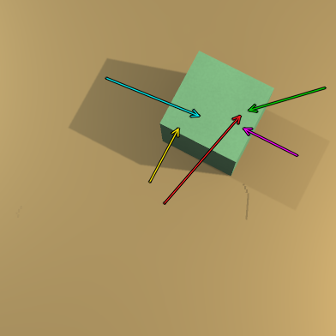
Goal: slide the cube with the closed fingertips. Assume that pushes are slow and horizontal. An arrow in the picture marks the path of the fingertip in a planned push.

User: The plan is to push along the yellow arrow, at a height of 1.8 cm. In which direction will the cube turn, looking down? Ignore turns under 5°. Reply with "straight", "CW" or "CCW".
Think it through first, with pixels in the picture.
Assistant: The push goes from (149, 181) to (178, 128).
In the picture, it goes mostly up.
The center of mass is at (215, 116). Projected to the push's height, it's at (216, 112).
The push's line passes left of the center of mass.
Pushing up, left of the center of mass, turns it clockwise.
Answer: CW
